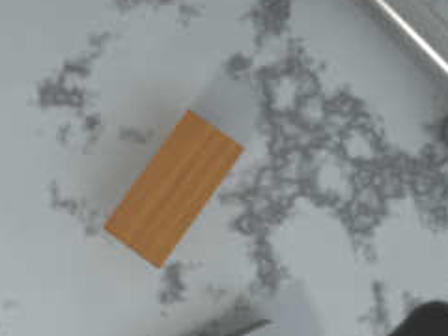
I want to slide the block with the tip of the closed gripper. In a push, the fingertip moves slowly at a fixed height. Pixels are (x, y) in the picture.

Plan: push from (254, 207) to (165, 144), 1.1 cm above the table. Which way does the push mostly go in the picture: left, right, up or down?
left

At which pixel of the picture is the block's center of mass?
(172, 191)

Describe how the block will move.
It slides, and turns counterclockwise by about 55° (seen from above).
